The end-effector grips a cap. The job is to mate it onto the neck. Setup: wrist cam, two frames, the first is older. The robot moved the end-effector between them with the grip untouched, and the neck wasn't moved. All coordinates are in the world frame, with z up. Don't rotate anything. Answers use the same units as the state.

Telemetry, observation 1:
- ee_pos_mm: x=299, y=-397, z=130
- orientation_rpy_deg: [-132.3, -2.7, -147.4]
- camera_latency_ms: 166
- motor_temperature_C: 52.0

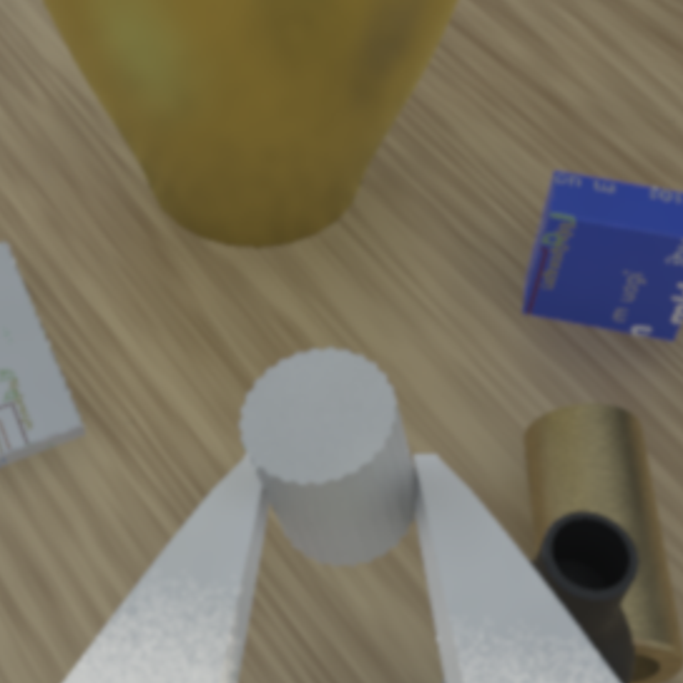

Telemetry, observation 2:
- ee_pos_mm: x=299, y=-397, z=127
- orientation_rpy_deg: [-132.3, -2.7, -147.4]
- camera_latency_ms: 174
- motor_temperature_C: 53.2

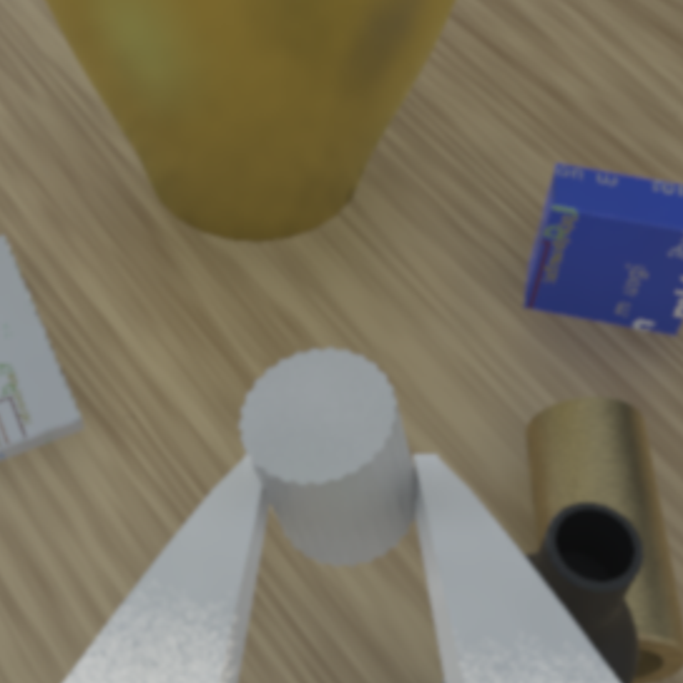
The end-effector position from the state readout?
x=299, y=-397, z=127

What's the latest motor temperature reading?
53.2 C
